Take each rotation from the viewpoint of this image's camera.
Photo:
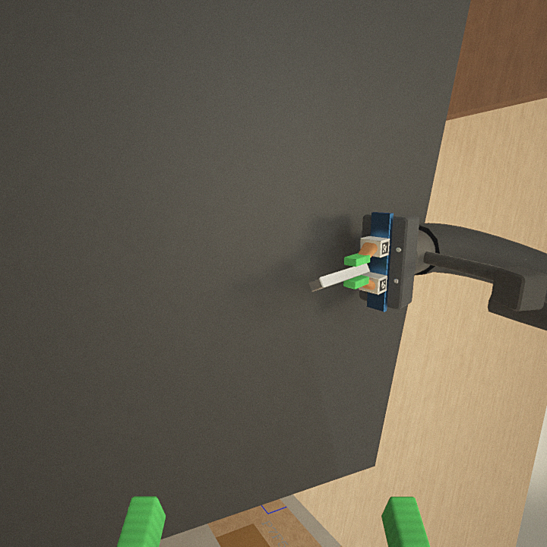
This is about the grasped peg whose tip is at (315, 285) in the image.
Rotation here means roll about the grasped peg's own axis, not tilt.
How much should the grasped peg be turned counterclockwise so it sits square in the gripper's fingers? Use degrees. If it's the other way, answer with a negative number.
-29
